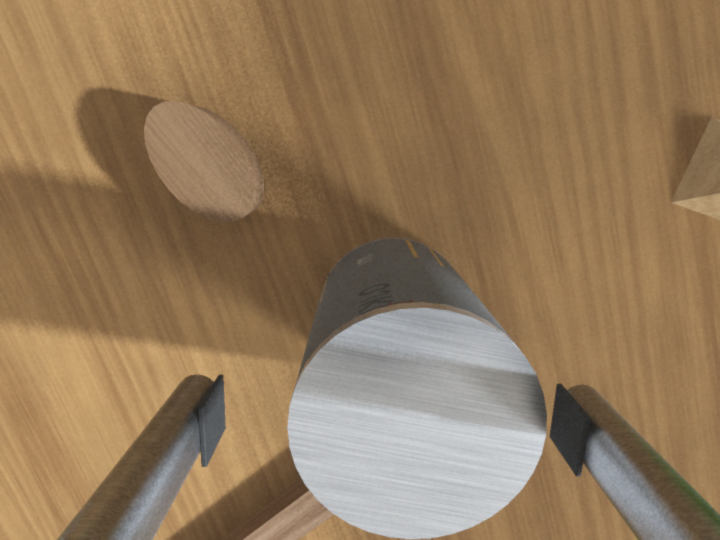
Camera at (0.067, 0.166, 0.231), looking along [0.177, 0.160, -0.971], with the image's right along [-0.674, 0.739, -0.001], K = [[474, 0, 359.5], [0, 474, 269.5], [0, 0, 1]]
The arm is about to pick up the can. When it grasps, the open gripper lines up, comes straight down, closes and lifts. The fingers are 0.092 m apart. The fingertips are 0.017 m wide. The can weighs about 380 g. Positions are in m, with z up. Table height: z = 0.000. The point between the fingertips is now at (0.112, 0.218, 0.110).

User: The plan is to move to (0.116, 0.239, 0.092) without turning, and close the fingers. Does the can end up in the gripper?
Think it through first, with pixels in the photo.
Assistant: Open fingertips: (283, 421) and (564, 428)
Their height above the table: 0.092 m
Way in: clear.
The fingers overlap it by 0.018 m from their tips.
Width at the pads: 0.073 m
Once gripped, the pads press on it about 5° from head-on.
Weight: about 380 g
Center of mass: (401, 352), 0.009 m horizontally from the middle of where it's gripped
The pads can hold that.
Answer: Yes.
